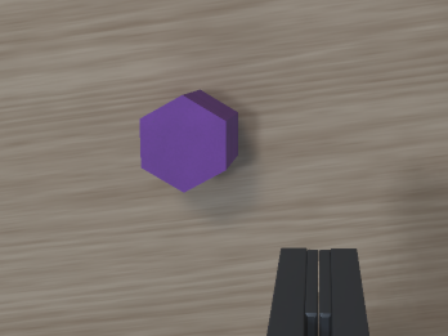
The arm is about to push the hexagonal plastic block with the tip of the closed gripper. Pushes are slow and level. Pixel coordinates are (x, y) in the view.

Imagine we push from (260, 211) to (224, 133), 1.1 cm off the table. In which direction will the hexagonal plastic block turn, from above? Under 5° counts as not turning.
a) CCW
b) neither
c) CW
a
